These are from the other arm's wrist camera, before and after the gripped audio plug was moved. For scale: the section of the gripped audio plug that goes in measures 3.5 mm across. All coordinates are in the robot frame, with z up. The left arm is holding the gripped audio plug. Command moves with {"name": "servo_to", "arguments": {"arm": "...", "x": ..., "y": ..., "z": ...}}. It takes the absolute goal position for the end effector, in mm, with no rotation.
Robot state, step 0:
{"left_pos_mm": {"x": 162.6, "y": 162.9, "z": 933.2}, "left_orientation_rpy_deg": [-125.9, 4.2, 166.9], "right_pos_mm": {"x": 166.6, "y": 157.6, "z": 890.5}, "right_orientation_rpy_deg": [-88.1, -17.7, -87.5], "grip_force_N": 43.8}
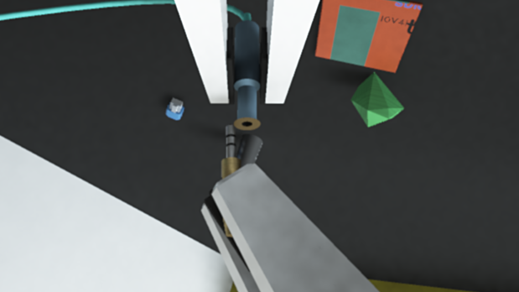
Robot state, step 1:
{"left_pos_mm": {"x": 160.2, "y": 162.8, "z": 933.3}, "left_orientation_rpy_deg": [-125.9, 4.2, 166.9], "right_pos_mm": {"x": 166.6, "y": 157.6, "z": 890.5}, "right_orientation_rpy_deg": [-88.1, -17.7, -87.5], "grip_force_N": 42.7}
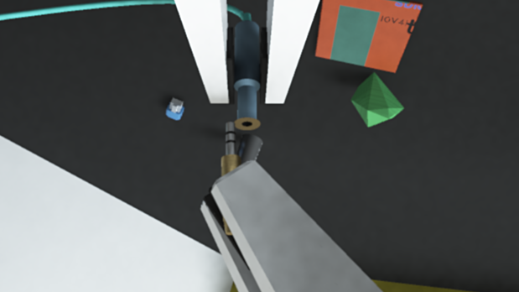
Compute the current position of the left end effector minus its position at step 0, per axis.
{"x": -2.4, "y": -0.1, "z": 0.1}
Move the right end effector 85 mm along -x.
{"name": "servo_to", "arguments": {"arm": "right", "x": 81.6, "y": 157.6, "z": 890.5}}
